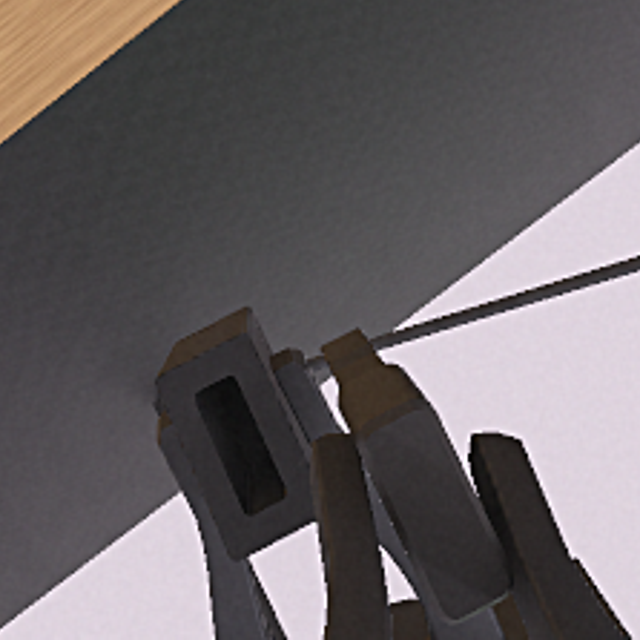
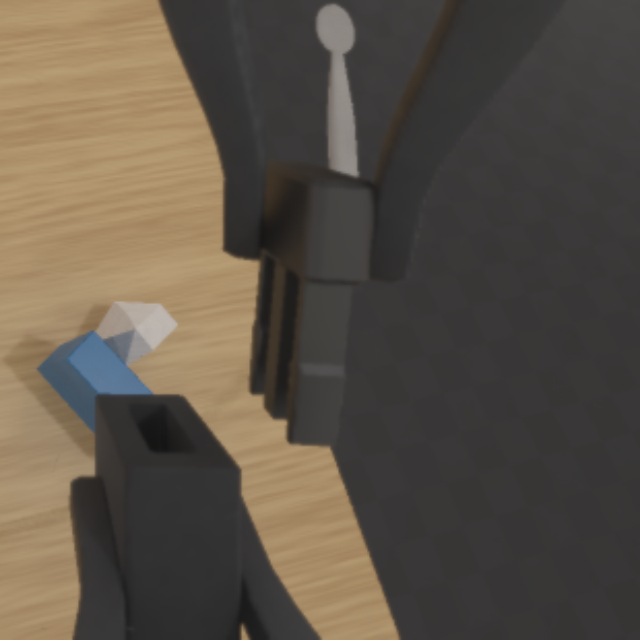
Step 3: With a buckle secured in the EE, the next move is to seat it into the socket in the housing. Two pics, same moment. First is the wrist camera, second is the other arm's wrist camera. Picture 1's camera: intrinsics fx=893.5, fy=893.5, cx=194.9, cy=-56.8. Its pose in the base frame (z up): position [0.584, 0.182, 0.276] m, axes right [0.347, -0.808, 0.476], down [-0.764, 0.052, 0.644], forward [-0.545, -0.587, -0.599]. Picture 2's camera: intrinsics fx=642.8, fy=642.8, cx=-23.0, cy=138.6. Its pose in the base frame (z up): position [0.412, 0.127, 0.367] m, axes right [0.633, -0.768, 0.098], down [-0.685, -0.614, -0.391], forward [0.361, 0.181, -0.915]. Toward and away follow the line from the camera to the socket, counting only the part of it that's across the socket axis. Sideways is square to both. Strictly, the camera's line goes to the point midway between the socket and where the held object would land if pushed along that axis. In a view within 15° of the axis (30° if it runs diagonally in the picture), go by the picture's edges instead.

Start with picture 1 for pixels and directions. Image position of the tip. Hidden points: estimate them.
(363, 389)
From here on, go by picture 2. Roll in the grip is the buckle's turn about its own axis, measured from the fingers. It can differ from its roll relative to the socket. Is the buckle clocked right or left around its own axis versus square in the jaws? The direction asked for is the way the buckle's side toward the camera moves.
Right
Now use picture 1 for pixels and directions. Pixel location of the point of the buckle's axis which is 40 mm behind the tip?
(426, 495)
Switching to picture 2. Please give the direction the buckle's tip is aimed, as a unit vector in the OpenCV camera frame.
[-0.04, 0.99, 0.11]
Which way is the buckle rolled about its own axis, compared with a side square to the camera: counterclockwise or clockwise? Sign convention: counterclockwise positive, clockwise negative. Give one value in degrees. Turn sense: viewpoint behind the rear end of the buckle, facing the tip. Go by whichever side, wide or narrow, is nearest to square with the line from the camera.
26
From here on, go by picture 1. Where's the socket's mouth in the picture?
(239, 444)
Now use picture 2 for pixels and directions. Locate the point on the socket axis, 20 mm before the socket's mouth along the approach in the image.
(158, 315)
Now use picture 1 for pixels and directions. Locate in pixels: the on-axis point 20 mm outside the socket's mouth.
(236, 483)
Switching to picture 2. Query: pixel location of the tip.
(288, 416)
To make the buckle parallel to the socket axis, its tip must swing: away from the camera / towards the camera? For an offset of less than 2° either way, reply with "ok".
Towards
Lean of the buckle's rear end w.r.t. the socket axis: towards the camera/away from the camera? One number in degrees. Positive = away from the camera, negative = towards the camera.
-6
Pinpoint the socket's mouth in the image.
(158, 426)
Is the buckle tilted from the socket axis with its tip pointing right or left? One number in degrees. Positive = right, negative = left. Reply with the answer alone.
-4
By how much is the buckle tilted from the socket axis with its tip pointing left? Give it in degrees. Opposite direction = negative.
4
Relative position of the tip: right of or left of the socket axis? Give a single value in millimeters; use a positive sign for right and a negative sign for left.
21.9
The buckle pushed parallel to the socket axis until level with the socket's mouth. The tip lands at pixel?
(288, 429)
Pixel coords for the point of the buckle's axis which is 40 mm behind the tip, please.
(309, 196)
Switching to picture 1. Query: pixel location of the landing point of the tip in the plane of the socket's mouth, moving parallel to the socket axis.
(362, 386)
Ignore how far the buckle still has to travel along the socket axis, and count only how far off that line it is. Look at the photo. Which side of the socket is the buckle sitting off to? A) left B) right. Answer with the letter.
B
